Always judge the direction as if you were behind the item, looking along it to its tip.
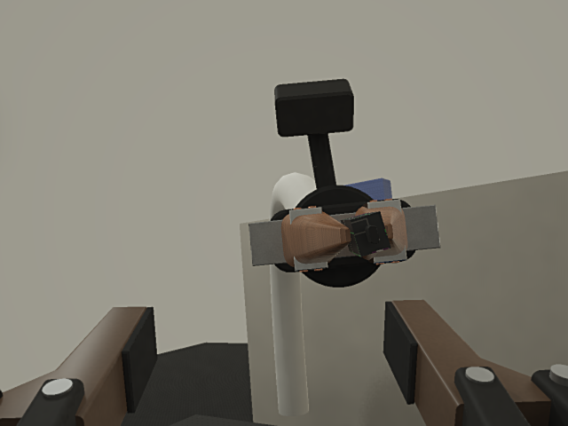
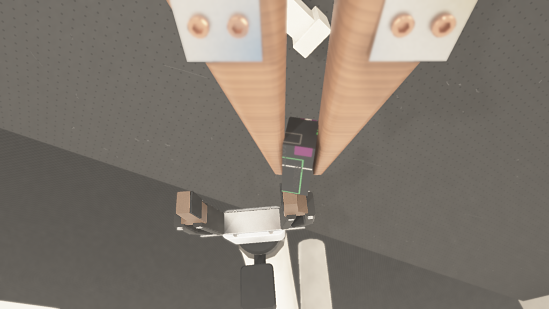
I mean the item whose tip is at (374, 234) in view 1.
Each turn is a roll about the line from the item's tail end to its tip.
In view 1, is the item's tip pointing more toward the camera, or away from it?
toward
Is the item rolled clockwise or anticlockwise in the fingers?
clockwise
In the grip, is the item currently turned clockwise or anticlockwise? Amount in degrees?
11° clockwise
